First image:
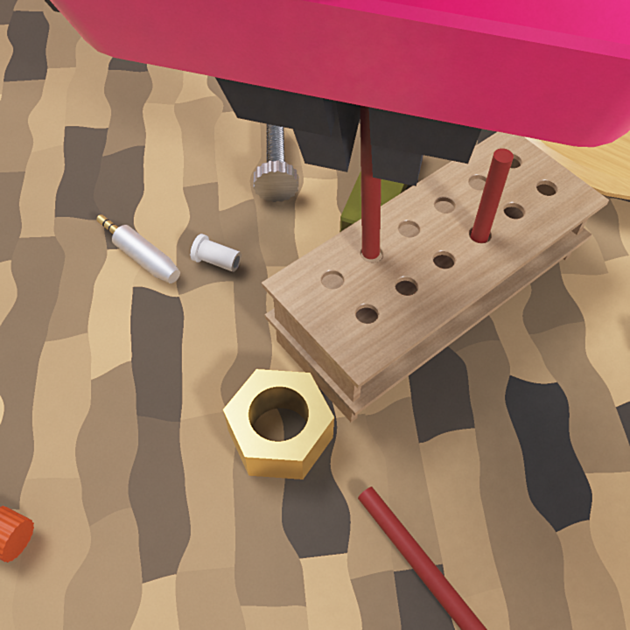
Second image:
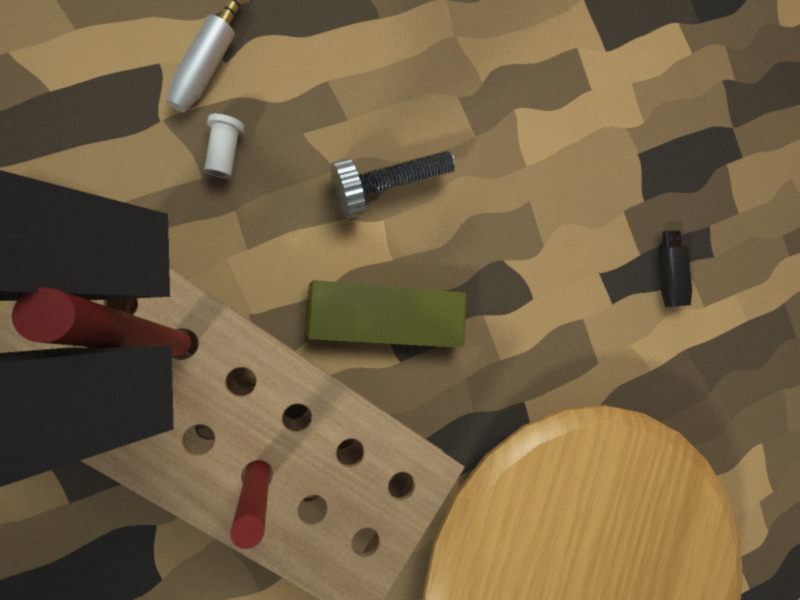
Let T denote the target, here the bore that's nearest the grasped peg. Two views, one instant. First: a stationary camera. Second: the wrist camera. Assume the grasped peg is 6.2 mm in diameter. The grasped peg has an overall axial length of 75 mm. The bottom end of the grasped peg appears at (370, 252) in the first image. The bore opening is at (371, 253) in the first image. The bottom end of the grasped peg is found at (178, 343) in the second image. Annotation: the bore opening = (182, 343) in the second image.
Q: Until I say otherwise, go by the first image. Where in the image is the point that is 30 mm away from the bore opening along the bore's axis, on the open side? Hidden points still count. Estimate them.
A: (378, 195)
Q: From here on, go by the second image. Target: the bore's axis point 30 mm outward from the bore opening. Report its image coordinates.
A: (153, 347)
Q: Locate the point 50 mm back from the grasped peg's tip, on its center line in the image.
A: (115, 329)
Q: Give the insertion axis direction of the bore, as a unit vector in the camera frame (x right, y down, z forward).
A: [-0.24, 0.05, 0.97]
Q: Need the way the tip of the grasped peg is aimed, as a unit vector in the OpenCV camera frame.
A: [-0.24, 0.11, 0.96]
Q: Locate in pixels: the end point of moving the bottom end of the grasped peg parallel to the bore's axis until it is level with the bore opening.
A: (179, 342)
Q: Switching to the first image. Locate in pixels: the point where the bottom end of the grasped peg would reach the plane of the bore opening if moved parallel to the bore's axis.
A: (370, 254)
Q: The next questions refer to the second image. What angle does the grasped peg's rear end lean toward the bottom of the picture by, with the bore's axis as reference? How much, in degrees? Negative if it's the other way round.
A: -4
